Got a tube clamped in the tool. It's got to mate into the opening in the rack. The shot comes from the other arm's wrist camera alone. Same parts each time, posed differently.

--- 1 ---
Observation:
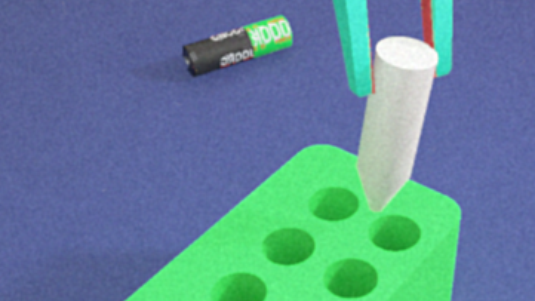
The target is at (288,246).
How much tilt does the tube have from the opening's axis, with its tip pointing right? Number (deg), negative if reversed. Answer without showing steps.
-9
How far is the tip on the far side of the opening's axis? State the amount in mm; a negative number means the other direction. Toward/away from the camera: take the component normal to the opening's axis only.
5.8
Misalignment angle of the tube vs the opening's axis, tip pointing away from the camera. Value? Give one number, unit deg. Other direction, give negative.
-3

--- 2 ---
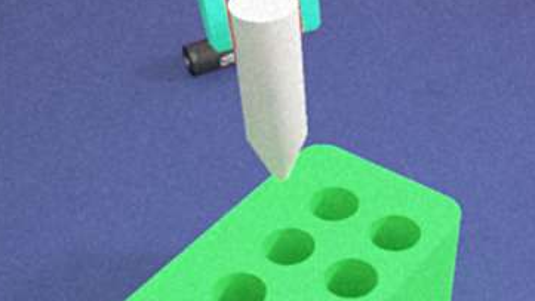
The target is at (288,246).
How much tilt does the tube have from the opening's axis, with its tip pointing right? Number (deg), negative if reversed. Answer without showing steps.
0
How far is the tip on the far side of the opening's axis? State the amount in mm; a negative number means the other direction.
0.0
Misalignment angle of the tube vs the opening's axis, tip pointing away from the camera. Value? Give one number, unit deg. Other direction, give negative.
0

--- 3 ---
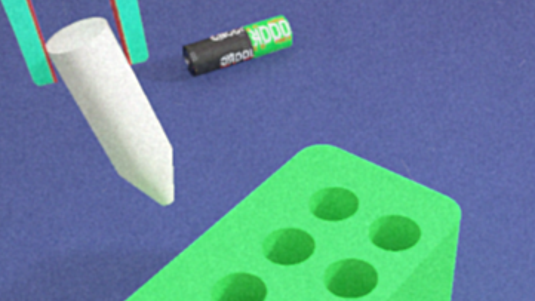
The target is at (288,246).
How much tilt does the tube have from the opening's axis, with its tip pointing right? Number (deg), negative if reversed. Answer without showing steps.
14
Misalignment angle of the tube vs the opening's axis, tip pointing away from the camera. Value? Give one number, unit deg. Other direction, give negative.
-8

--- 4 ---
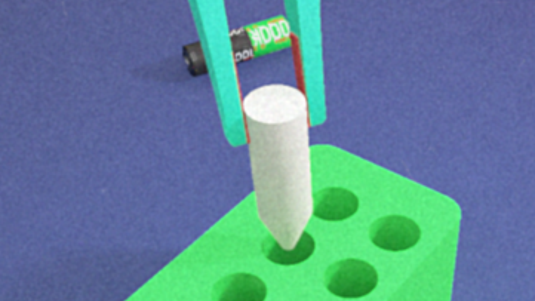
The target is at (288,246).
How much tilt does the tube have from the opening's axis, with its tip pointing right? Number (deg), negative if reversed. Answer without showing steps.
0
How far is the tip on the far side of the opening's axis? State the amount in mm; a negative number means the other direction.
-0.1
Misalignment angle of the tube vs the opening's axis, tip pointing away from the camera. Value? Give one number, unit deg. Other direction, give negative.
0

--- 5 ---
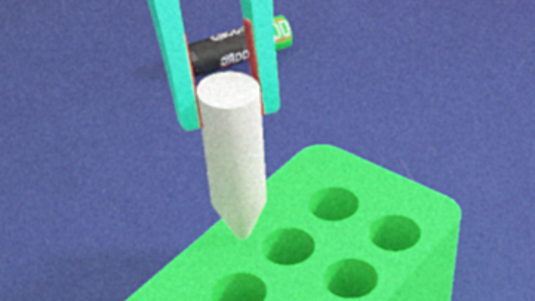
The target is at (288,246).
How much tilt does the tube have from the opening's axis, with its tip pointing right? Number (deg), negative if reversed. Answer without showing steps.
-3
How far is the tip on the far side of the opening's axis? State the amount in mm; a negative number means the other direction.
4.8
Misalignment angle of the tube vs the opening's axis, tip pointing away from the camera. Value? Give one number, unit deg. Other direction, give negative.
0

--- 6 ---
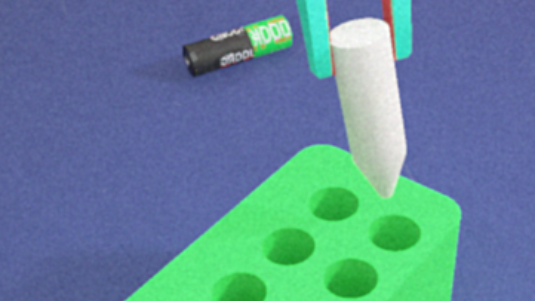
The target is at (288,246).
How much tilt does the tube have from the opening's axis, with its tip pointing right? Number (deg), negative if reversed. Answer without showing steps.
9
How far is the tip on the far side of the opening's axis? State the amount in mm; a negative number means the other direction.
8.8
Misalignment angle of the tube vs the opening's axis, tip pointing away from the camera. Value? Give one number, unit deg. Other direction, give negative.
-7

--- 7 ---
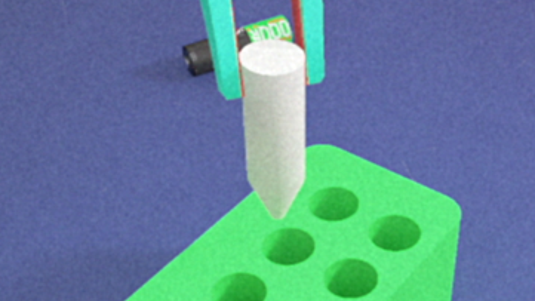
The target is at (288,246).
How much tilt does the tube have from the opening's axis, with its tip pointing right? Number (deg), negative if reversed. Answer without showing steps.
-4
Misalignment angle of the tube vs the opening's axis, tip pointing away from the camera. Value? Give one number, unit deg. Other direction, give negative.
-1

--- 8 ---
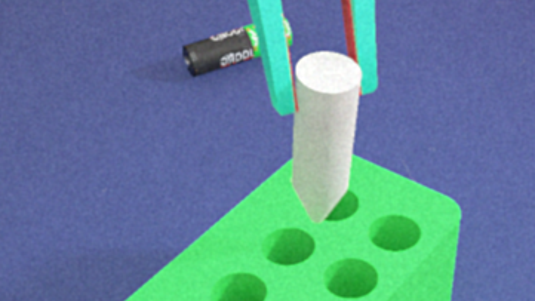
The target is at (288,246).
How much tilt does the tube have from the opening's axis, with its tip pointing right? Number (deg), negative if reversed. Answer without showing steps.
-6
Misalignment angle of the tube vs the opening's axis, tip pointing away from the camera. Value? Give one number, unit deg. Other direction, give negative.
3
